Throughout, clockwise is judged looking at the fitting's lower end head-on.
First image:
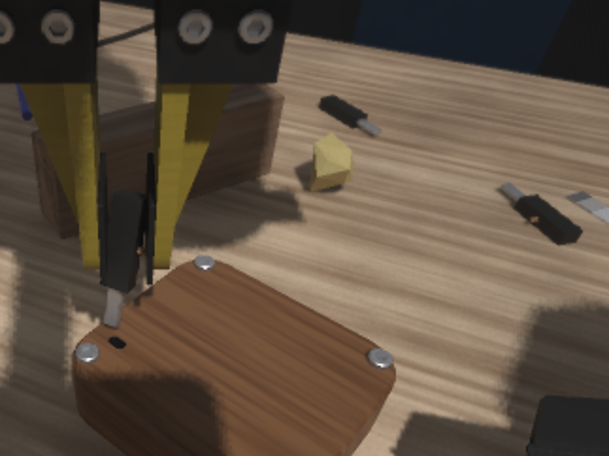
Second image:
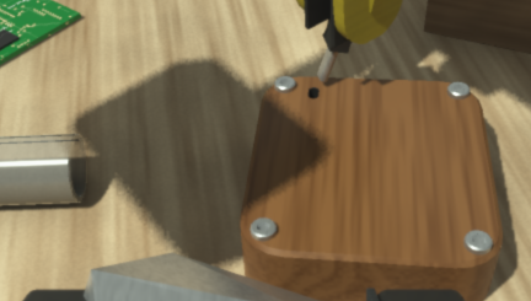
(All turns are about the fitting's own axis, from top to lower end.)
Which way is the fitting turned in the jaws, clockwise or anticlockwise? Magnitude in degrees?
24° anticlockwise
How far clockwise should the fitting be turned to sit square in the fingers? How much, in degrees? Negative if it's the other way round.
24
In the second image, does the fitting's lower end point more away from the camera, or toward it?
away
